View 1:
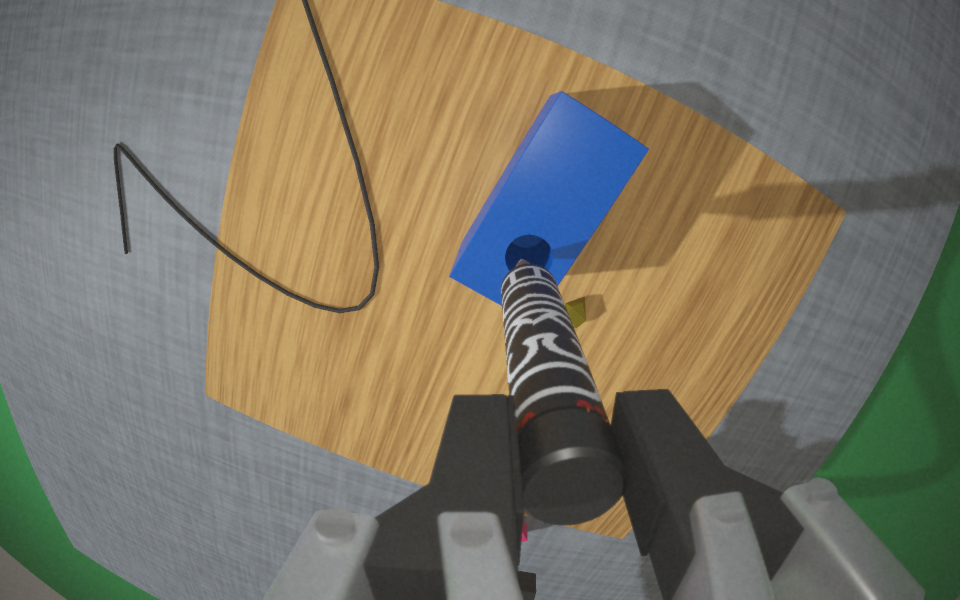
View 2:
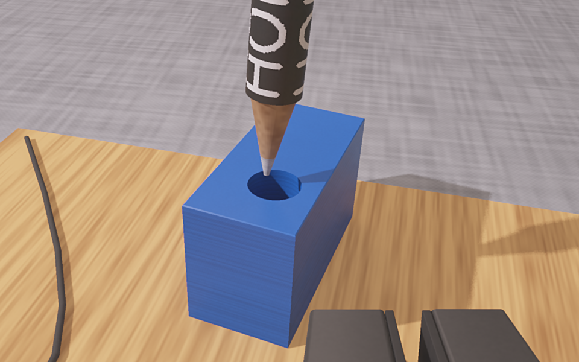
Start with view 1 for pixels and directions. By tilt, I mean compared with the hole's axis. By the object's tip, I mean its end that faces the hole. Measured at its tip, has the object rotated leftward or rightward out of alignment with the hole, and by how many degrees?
Leftward, 3°
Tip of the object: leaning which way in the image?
Left
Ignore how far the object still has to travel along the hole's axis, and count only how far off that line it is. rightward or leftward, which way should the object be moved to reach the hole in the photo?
rightward
